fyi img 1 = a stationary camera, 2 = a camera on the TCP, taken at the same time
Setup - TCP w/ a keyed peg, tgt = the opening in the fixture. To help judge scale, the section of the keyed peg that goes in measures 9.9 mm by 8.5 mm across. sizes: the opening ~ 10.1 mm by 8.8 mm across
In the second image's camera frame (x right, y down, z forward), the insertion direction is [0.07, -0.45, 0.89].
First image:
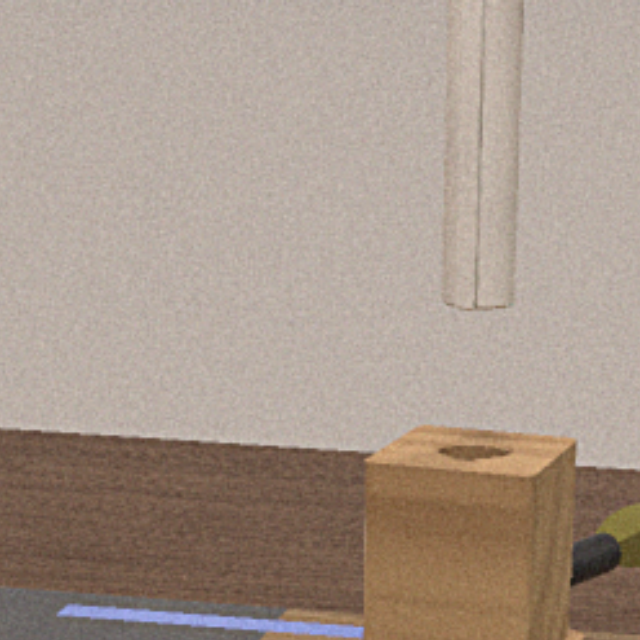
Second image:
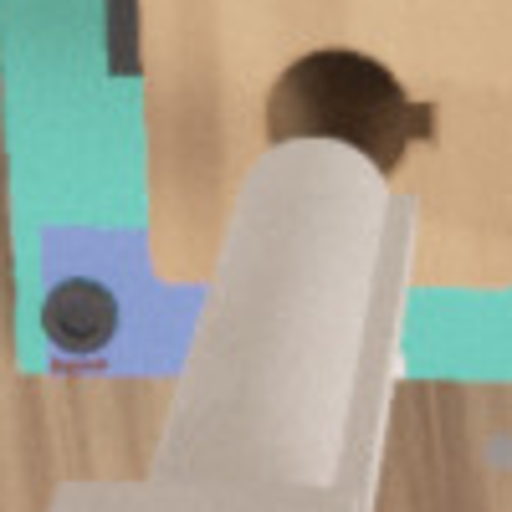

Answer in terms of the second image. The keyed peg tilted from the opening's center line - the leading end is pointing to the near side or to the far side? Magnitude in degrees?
0 degrees
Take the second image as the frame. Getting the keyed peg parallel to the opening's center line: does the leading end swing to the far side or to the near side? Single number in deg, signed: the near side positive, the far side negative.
0
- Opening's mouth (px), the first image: [473, 449]
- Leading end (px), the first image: [477, 303]
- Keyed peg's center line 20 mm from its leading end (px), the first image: [482, 125]
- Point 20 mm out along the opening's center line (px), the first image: [478, 279]
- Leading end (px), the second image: [315, 211]
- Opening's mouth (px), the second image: [337, 123]
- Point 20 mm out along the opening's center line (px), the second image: [311, 226]
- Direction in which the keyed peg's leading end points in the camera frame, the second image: [0.07, -0.45, 0.89]
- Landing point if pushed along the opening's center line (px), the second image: [337, 123]
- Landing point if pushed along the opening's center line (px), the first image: [473, 449]
